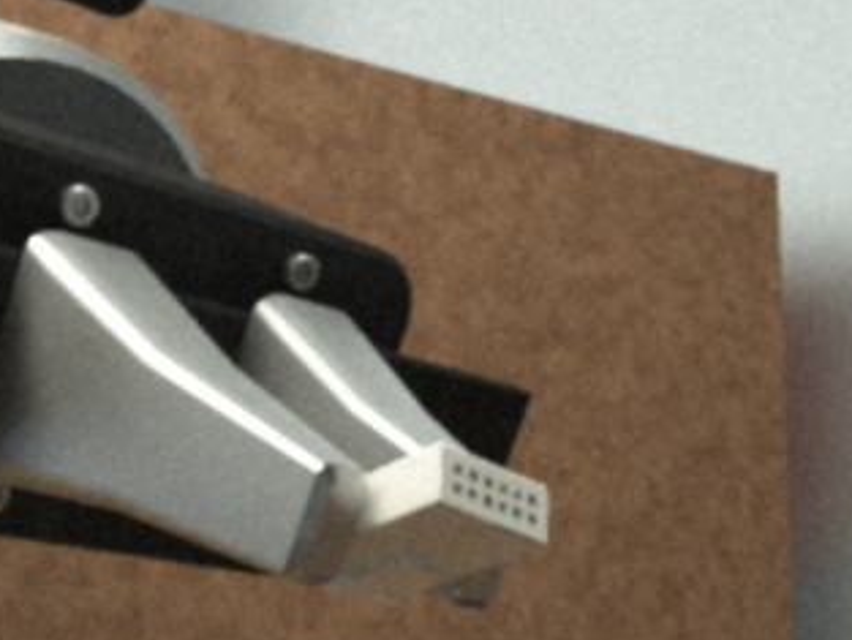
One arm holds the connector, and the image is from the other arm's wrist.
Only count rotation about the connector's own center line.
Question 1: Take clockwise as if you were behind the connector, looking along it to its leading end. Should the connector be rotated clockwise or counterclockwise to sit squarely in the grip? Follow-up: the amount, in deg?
9.1° clockwise

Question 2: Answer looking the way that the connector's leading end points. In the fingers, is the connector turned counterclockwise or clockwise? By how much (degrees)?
9.1° counterclockwise

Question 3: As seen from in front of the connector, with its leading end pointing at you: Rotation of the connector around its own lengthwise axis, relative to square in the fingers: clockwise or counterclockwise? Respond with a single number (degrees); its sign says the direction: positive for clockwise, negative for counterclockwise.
9.1

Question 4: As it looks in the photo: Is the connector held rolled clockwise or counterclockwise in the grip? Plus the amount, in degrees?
9.1° clockwise
